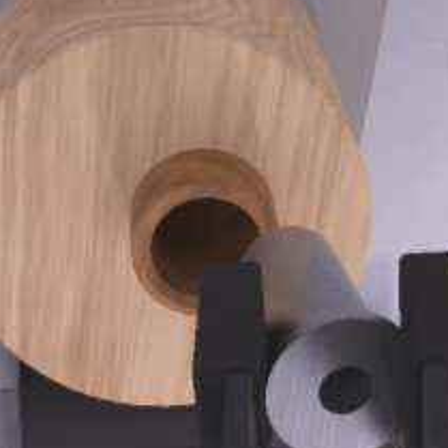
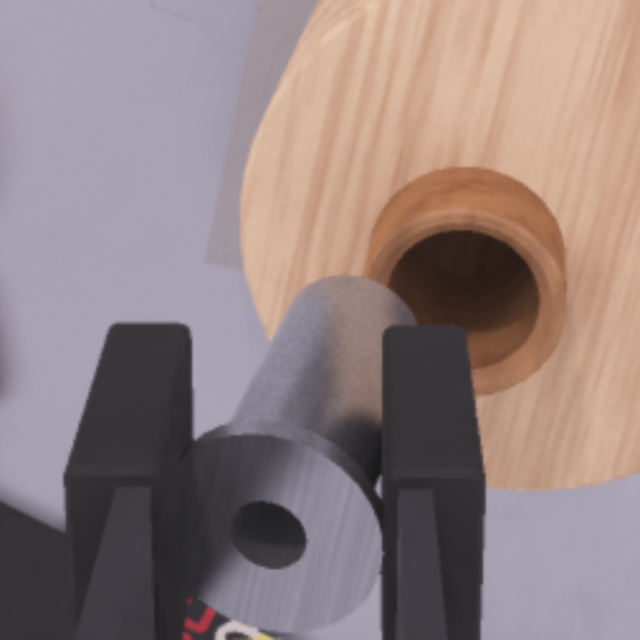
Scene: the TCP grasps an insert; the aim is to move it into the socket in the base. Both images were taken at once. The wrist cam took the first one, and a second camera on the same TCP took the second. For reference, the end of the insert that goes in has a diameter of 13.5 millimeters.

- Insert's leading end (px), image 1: (287,273)
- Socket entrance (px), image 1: (207,252)
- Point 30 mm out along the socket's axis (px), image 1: (221,370)
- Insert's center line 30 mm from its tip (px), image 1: (343,386)
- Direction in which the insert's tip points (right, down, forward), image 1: [-0.18, -0.48, 0.86]
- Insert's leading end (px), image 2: (351,338)
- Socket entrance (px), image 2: (462,306)
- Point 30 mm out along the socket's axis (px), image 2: (446,471)
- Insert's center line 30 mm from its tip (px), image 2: (271,528)
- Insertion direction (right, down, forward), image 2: [0.12, -0.29, 0.95]
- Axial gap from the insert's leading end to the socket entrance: 8.1 mm
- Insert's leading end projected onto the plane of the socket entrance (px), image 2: (360,300)
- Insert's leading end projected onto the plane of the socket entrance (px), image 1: (281,245)
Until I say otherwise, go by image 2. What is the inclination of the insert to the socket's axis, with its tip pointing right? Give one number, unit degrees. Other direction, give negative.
6
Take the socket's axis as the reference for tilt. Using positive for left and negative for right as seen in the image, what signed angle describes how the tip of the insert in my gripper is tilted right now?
-6°
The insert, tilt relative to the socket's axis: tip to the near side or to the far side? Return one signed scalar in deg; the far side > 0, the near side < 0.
-3
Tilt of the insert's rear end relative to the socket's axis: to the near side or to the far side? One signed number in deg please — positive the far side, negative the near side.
3
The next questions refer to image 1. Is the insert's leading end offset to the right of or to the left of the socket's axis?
Right
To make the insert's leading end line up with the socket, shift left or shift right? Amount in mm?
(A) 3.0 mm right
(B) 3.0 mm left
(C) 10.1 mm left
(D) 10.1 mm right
C
